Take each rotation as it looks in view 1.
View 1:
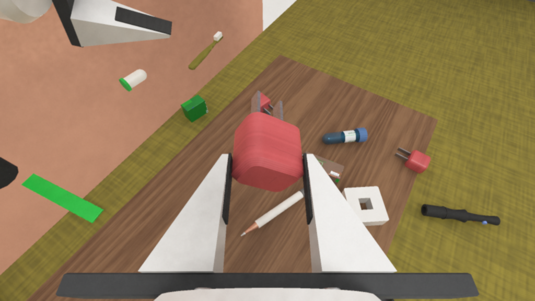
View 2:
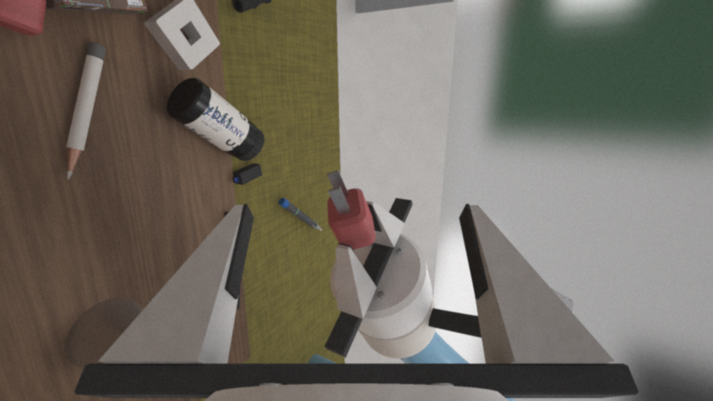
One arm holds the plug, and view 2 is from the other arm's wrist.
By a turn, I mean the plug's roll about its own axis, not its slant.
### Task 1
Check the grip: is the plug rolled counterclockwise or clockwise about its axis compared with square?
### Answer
Clockwise

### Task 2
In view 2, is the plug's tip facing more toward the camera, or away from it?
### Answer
Toward

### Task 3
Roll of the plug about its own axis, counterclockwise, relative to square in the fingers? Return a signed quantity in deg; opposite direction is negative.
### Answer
-32
